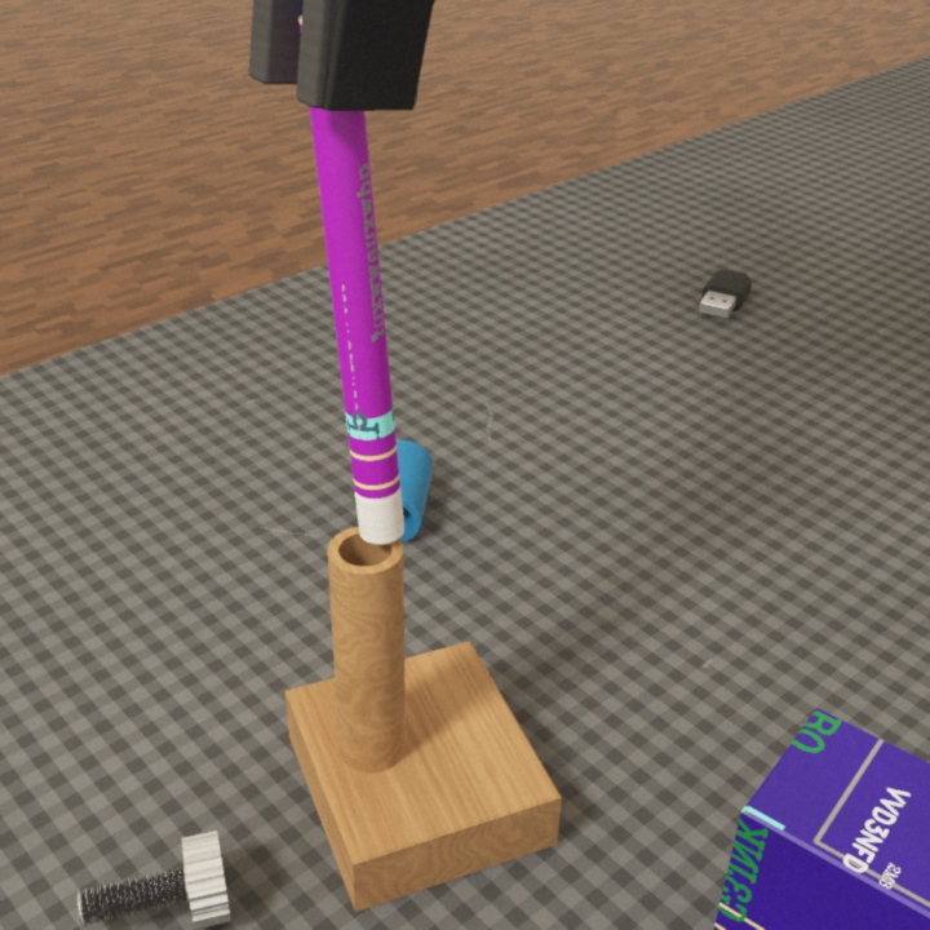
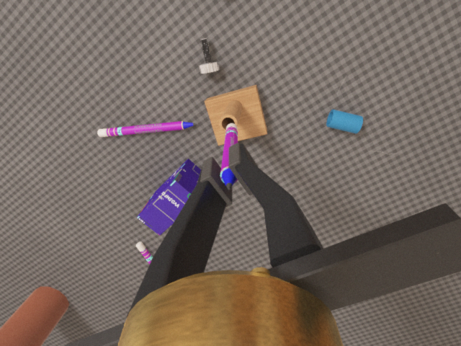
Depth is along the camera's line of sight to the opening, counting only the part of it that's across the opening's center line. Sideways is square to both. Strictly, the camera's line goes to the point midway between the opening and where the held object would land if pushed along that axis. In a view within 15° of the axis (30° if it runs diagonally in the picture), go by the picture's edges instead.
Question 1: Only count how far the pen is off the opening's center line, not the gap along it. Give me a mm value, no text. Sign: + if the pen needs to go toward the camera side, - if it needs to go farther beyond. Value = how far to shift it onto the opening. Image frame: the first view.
3.3

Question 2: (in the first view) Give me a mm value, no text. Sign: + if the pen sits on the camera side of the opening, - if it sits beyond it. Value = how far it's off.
-3.3

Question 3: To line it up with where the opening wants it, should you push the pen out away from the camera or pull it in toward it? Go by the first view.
Pull in

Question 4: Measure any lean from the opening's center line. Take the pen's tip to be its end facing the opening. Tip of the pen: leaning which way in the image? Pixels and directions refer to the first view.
Right

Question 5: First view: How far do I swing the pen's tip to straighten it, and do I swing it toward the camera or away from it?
5.4°, away from the camera

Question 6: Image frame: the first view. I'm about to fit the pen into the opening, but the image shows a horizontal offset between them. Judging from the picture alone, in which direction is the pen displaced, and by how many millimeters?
Right, 3.6 mm.
